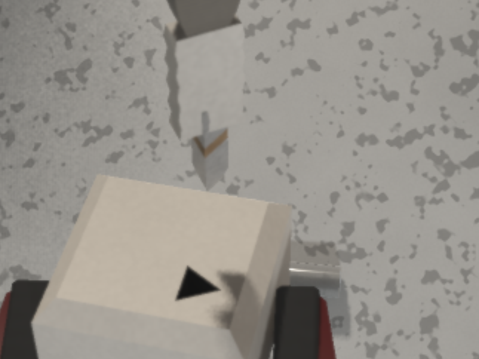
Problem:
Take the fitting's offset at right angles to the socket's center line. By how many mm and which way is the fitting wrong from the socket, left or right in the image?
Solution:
2.1 mm right
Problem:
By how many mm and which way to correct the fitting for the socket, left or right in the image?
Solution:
2.1 mm left
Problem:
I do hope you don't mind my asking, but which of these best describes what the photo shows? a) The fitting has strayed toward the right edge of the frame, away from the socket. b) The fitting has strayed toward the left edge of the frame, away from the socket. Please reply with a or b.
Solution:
a
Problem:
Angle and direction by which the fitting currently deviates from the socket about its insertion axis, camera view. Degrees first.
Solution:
37° counterclockwise
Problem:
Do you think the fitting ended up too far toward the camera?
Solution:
No
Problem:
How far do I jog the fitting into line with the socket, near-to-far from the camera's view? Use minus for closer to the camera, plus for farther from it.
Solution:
-6.5 mm
